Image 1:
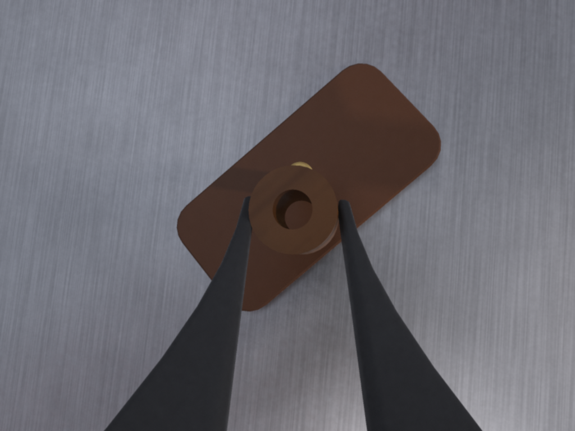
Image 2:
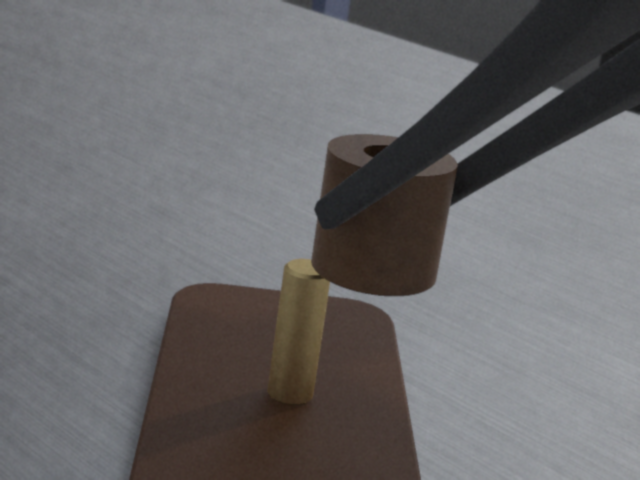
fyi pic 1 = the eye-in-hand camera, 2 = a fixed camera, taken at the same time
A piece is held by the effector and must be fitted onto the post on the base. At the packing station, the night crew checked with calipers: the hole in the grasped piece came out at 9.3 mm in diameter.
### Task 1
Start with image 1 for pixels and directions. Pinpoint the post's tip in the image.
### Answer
(299, 175)

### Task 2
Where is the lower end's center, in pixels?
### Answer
(301, 217)

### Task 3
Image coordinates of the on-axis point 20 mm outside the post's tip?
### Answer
(290, 159)

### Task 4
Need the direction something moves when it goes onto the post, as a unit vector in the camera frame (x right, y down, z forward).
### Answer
[0.14, 0.09, 0.99]

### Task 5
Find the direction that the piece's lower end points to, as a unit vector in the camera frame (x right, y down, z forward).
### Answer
[0.14, 0.09, 0.99]

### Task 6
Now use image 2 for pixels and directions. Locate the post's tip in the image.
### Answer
(308, 266)

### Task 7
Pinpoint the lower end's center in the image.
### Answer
(373, 270)

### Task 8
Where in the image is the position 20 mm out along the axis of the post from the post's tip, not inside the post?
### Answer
(324, 154)

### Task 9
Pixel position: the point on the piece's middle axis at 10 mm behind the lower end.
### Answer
(382, 213)

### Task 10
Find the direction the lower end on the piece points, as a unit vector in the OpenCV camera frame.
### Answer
[-0.13, 0.93, 0.36]

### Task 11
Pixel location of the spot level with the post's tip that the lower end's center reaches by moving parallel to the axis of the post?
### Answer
(370, 291)

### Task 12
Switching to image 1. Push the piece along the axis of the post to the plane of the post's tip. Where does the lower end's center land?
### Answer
(302, 218)

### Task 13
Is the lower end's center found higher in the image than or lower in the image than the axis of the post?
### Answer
Lower
